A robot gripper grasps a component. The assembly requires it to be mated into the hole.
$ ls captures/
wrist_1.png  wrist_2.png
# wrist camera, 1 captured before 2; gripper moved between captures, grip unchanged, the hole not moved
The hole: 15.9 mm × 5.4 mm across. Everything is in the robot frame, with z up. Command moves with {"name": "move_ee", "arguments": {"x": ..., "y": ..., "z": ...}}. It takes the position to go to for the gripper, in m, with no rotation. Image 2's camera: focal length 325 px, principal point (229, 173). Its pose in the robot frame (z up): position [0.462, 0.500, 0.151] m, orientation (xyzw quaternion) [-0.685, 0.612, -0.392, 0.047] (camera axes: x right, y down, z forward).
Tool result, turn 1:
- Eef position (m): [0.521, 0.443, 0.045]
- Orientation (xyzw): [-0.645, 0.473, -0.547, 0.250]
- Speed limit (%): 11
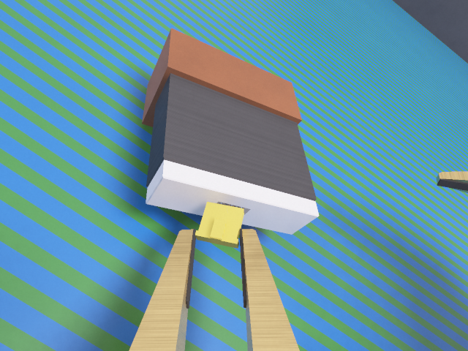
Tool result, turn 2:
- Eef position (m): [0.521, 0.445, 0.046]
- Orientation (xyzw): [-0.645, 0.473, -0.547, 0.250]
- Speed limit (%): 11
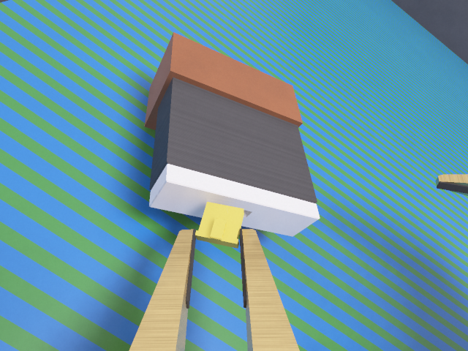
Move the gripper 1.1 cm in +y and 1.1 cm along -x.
{"name": "move_ee", "arguments": {"x": 0.510, "y": 0.456, "z": 0.046}}
